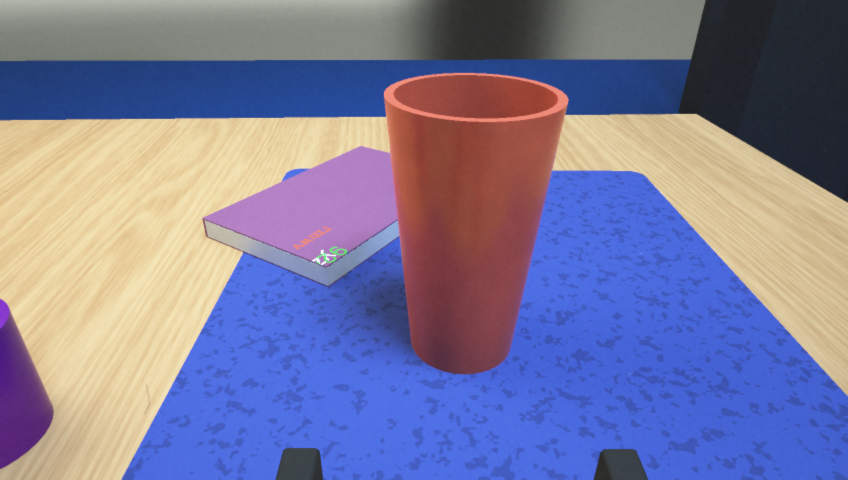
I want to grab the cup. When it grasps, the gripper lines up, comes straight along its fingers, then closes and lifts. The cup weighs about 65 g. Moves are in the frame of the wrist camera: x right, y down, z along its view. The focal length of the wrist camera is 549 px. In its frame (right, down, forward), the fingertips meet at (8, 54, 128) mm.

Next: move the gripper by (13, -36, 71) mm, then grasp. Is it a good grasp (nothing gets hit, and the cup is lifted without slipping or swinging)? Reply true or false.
false

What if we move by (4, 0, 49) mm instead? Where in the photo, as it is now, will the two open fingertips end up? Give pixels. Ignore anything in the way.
(362, 407) and (558, 408)

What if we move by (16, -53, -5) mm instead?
(388, 242) and (671, 244)

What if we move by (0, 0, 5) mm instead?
(326, 463) and (587, 464)

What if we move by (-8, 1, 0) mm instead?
(289, 477) and (560, 478)

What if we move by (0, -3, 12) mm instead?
(331, 441) and (579, 442)

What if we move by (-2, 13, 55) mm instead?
(347, 441) and (537, 441)
